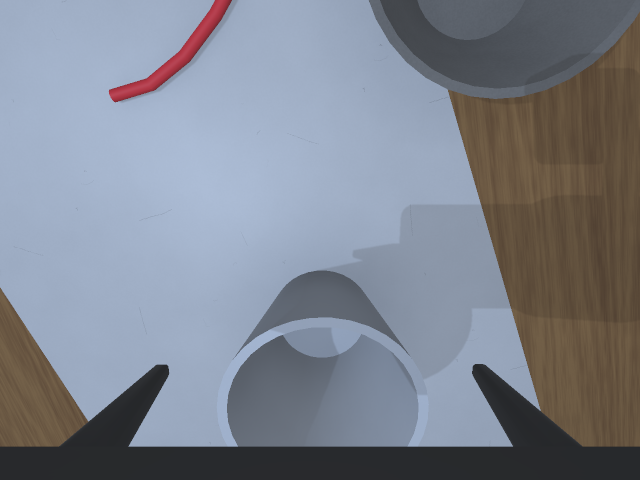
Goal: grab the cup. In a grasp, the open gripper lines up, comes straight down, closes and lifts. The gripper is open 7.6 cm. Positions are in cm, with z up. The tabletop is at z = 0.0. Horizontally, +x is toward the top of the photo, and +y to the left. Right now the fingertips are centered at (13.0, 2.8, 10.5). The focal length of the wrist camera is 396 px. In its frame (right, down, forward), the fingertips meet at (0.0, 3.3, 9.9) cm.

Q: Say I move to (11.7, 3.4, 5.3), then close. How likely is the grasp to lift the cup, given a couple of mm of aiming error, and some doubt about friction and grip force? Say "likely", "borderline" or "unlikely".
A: unlikely

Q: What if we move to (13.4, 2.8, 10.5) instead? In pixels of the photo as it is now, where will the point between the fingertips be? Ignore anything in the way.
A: (320, 356)

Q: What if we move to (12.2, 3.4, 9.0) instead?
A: (301, 362)

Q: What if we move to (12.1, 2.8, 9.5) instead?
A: (320, 377)

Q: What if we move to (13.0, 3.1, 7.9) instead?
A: (309, 321)

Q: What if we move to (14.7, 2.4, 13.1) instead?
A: (342, 369)

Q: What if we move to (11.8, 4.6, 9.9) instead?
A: (254, 394)

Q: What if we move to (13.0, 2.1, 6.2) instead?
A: (339, 298)

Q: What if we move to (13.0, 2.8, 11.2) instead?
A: (320, 386)
